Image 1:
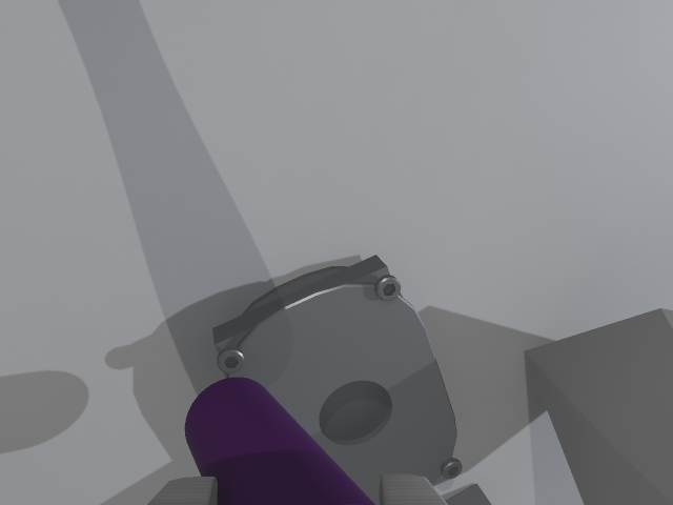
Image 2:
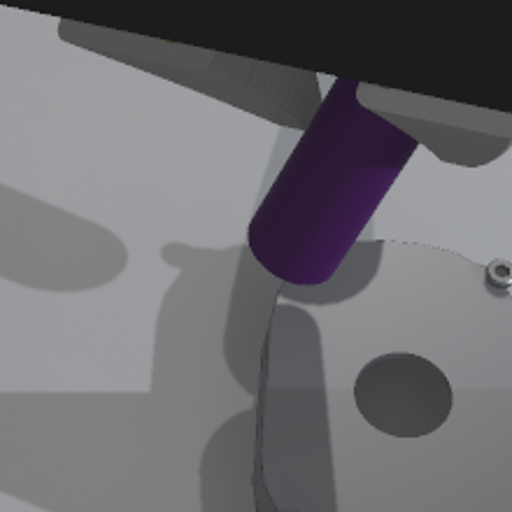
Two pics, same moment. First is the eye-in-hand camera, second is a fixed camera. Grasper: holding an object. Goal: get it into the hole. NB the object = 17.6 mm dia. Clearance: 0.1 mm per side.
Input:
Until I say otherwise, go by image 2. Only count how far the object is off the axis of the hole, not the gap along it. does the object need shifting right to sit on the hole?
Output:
yes

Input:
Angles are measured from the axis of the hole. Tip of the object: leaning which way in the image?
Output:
Left

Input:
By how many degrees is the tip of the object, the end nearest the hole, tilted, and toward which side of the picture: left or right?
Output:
13° to the left

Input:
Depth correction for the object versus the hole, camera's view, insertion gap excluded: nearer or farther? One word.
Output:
nearer

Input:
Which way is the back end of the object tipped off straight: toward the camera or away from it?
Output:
The back end is tipped away from the camera.

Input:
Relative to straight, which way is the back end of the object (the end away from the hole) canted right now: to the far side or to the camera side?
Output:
Far side
